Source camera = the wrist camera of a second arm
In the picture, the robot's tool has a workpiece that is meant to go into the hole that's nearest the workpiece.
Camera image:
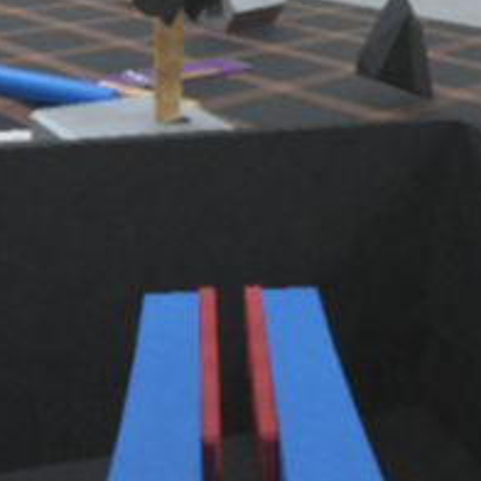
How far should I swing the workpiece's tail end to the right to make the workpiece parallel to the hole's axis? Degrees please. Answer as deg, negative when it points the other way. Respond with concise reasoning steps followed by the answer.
Lower end at (166, 118)
20 mm back along its center line: (168, 50)
If it were straight, that would be at (168, 50)
The difference has a component of 0.0 px to the left
At about 3.61 px/mm, that's 0.0 / 3.61 = 0.0 mm
Its tail end leans asin(0.0 / 20) = 0° that way
Answer: 0
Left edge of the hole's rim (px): (164, 119)
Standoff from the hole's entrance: 0.1 mm
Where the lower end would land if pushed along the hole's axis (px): (166, 119)
